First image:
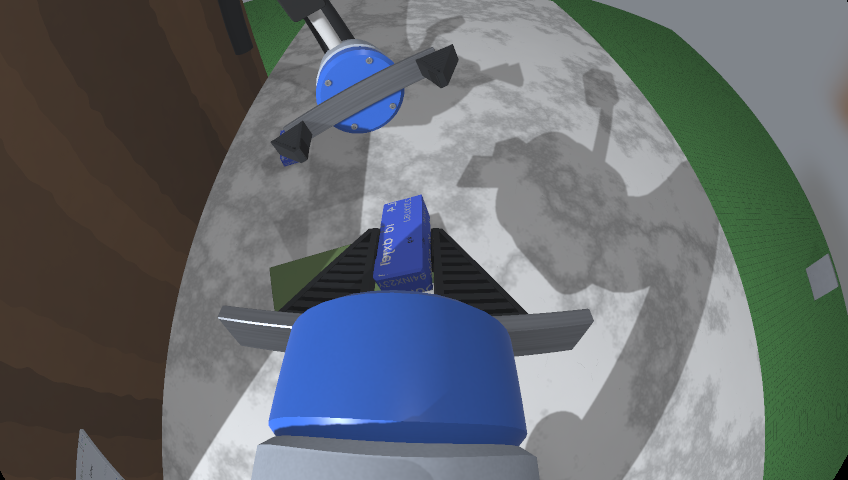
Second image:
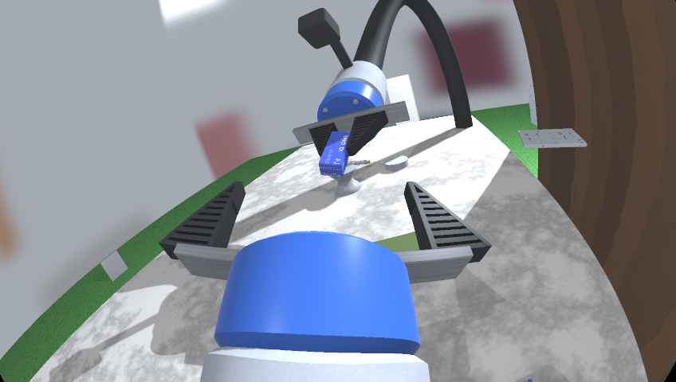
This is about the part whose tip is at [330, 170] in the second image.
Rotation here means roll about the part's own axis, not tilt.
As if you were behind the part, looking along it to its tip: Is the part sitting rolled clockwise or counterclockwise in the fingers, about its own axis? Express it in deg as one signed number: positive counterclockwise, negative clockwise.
18
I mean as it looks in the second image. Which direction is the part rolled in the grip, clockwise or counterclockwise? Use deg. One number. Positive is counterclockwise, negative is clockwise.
-18
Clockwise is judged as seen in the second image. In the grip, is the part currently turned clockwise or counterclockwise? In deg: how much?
clockwise, 18°
